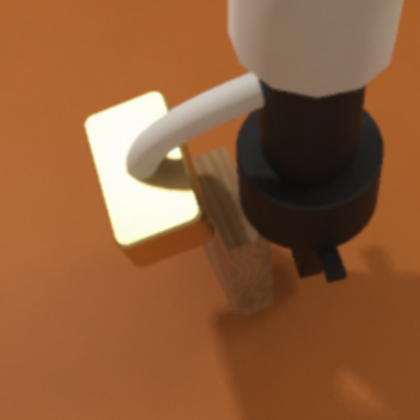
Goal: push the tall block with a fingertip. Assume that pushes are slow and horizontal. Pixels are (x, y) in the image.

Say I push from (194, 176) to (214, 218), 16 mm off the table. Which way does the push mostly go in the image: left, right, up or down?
down

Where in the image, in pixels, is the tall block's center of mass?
(230, 235)

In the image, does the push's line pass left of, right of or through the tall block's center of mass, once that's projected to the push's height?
Through it

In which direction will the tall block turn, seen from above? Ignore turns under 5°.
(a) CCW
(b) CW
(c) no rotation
c
